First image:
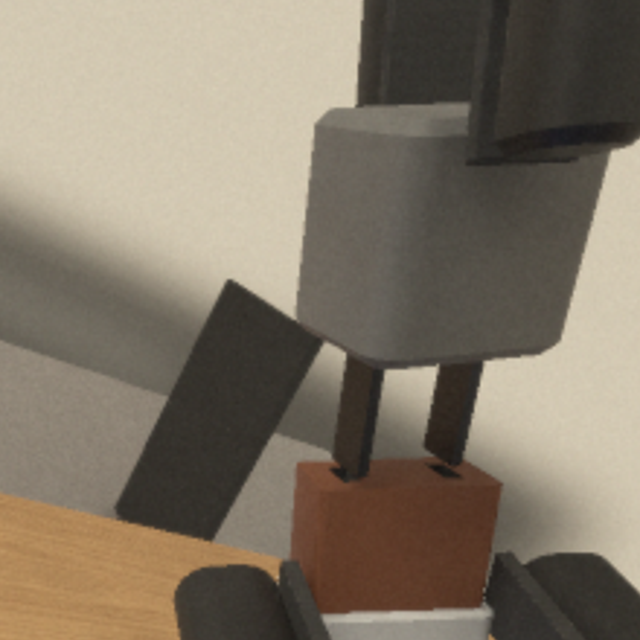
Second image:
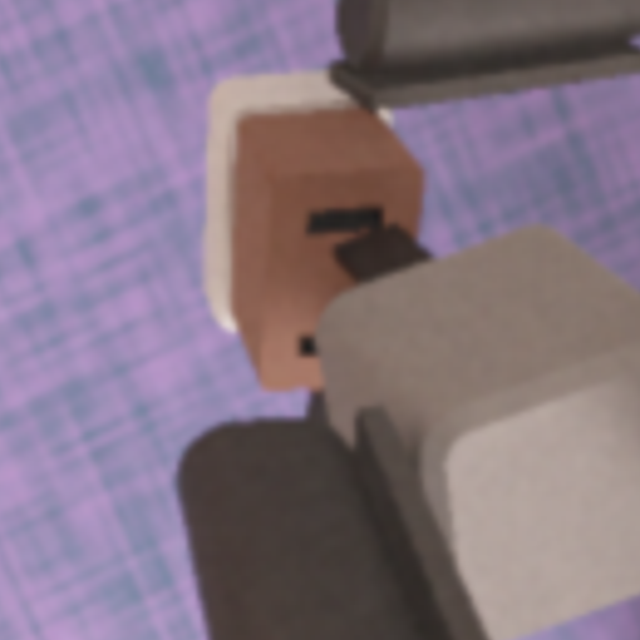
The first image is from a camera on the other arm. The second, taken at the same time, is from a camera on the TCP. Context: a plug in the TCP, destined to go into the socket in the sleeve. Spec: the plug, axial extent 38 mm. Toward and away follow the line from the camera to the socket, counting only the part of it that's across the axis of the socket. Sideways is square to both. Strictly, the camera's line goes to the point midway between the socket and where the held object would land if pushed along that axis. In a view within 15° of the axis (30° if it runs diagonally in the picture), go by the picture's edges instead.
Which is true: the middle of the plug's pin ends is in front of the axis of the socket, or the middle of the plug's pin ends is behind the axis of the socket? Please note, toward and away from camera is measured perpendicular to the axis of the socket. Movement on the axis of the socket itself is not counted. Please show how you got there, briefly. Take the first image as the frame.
The first image: tip at [395, 464], socket at [394, 472]
The second image: tip at [372, 299], socket at [340, 283]
Let g be the gap along the axis, d the offset away from the first image's camera, and s the offset to the right in the first image
s ≈ 0.0 mm
In the first image it looks 1.1 mm out along the axis: 0.97 g + 0.25 d = 1.1
In the second image it looks 2.8 mm out along the axis: 0.49 g - 0.67 d - 0.56 s = 2.8
Solving: g = 1.9 mm, d = -2.8 mm
So: In front
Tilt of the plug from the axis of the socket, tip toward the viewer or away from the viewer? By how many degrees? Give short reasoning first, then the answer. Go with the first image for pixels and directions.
If it were straight, the plug would be seen about 76° from end-on
It's seen about 68° from end-on
Its tail end leans 76 - 68 = 8° toward the viewer, so its tip points away from the viewer
So: 8° away
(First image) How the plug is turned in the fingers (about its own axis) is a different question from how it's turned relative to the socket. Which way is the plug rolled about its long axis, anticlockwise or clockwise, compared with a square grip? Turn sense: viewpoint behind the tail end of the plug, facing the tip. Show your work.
Across its tip, its midline runs from [343, 470] to [446, 457]
Square in the fingers, that would run from [338, 465] to [452, 462]
So it's rolled about 13° anticlockwise
So: Anticlockwise
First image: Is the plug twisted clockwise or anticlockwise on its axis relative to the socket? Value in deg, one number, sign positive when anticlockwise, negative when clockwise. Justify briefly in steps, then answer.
Across its tip, its midline runs from [343, 470] to [446, 457]
Matched to the socket, that would run from [338, 465] to [452, 462]
So it's rolled about 13° anticlockwise
So: 13
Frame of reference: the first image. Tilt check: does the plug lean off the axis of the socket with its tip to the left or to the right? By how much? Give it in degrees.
3° left
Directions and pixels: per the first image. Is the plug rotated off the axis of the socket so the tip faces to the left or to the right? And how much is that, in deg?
3° left
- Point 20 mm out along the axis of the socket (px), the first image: [413, 306]
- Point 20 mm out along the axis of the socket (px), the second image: [398, 385]
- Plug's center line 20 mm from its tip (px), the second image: [469, 397]
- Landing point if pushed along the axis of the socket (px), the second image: [367, 290]
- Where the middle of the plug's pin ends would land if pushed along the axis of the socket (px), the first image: [393, 478]
